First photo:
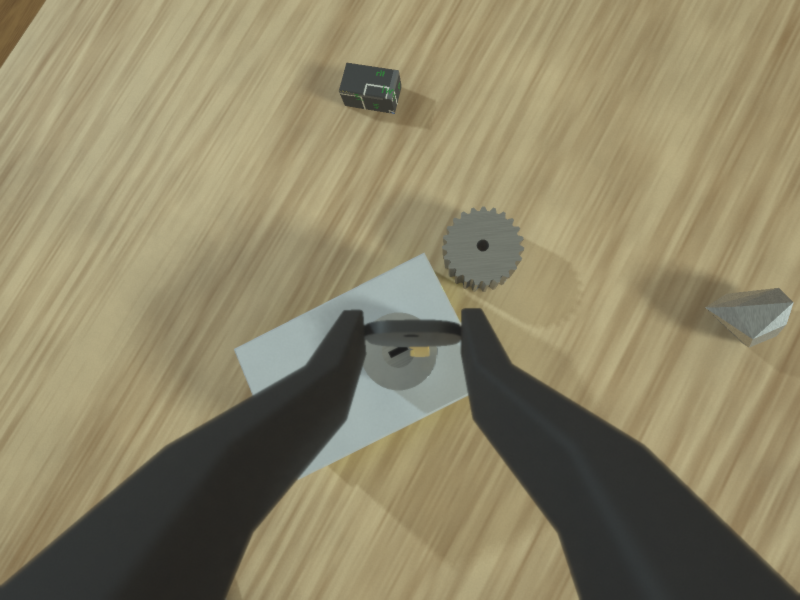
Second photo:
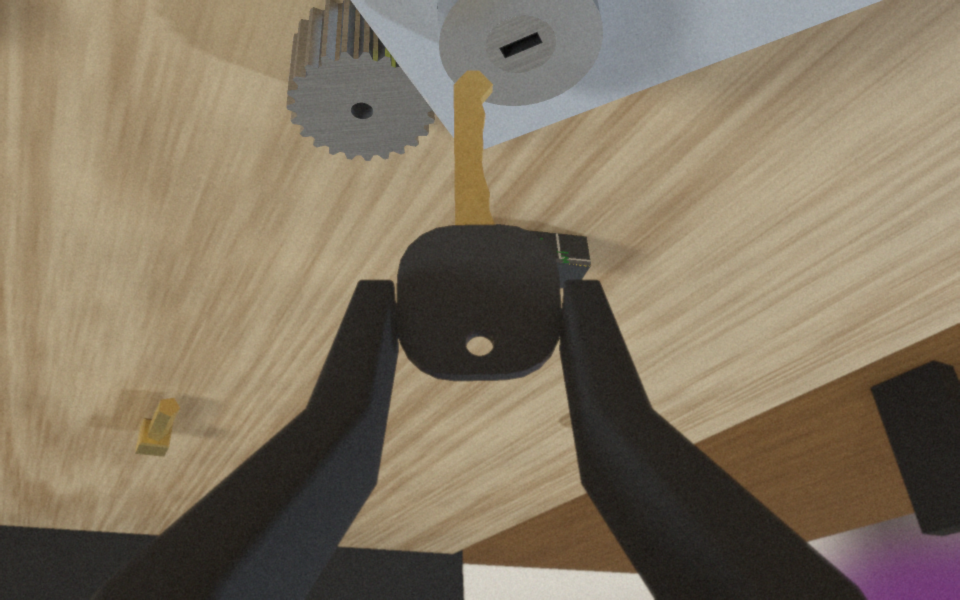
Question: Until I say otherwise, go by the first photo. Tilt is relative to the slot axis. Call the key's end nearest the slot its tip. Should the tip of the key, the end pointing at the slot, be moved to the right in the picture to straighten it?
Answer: Yes
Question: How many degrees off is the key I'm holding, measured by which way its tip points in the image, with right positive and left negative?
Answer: -2°
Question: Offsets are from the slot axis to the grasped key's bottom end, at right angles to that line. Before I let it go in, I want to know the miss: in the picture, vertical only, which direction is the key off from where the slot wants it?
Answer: Down
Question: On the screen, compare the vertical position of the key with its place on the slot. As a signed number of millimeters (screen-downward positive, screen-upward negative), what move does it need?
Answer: -1 mm
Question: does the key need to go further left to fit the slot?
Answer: yes
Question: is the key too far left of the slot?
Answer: no
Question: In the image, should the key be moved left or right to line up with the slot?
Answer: Left
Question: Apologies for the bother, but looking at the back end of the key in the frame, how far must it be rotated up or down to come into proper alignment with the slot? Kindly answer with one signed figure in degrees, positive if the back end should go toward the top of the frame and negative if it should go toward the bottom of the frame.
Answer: -7°
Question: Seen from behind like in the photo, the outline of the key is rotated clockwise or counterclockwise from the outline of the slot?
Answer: clockwise
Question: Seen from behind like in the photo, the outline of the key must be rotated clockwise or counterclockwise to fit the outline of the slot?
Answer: counterclockwise
